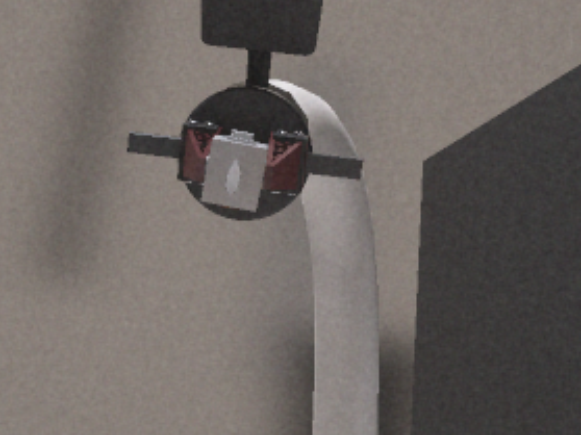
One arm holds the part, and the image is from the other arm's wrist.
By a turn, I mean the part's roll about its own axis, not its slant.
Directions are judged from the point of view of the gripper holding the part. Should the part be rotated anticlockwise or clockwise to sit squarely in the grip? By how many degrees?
Clockwise, 4 deg
